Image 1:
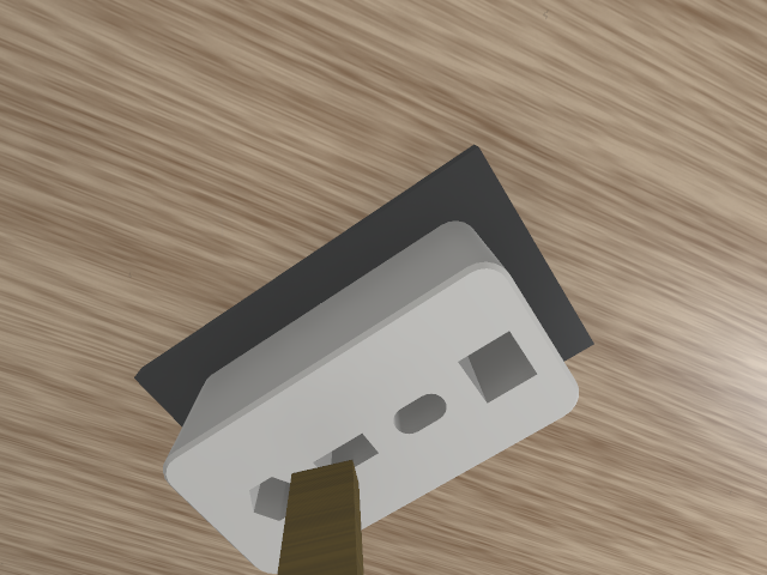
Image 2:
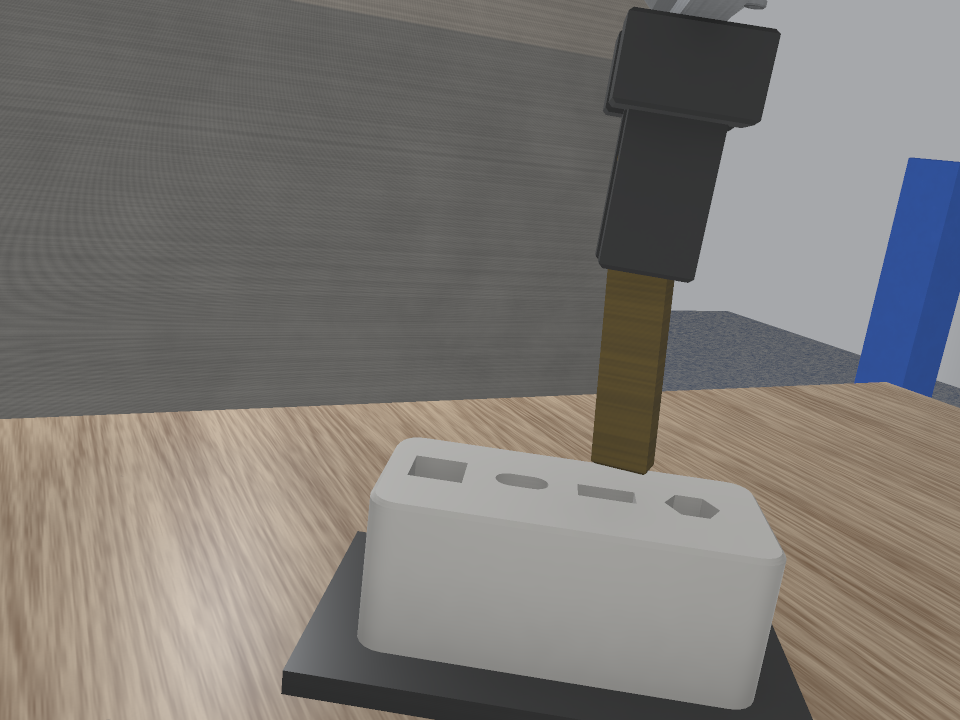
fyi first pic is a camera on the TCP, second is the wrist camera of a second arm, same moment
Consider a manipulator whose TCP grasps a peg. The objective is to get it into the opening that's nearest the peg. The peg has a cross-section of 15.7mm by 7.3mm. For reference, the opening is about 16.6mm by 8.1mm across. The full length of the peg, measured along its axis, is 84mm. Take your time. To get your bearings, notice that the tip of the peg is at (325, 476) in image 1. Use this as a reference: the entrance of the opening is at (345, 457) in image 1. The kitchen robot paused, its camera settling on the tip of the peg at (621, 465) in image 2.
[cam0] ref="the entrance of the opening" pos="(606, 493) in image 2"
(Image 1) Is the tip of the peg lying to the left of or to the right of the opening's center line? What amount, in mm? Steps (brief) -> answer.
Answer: Tip at (325, 476), opening at (345, 457)
Gap along the axis ≈ 11.2 mm
Pushed straight in, it lands at (327, 448)
Its miss has a component of 18.6 px to the left
Scale that way ≈ 3.63 px/mm
Offset = 18.6 / 3.63 = 5.1 mm
Answer: 5.1 mm left
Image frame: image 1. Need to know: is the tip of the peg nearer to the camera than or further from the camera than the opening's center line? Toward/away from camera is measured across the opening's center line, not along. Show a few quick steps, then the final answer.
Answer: Image 1: tip at (325, 476), opening at (345, 457)
Image 2: tip at (621, 465), opening at (606, 493)
Let g be the gap along the axis, d the offset away from image 1's camera, and s the offset to the right in image 1
s ≈ -5.1 mm
In image 1 it looks 4.5 mm out along the axis: 0.62 g + 0.79 d + 0.02 s = 4.5
In image 2 it looks 8.4 mm out along the axis: 0.93 g + 0.32 d + 0.2 s = 8.4
Solving: g = 11.1 mm, d = -2.9 mm
Answer: nearer
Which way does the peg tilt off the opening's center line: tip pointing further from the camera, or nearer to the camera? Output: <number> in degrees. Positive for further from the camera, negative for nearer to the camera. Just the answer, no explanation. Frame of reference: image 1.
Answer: +5
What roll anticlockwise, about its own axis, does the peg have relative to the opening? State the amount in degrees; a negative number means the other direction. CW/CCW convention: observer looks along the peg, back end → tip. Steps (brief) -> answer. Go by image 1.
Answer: Across its tip, its midline runs from (299, 482) to (352, 470)
Matched to the opening, that would run from (303, 490) to (347, 461)
So it's rolled about 22° clockwise
Answer: -22
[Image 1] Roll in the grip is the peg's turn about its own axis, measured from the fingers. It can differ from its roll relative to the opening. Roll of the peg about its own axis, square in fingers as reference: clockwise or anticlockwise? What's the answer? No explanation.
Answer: clockwise
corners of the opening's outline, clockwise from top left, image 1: (312, 462), (362, 433), (378, 453), (330, 481)
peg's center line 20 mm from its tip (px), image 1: (323, 531)
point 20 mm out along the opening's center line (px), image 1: (344, 511)
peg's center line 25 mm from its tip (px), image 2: (630, 380)
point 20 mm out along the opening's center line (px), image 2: (617, 428)
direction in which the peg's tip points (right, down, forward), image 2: [-0.04, 0.95, 0.31]
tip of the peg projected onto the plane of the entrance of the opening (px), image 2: (615, 502)
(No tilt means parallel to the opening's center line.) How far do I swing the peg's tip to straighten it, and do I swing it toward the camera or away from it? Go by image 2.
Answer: 4°, toward the camera
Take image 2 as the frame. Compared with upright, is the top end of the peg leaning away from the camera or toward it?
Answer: toward
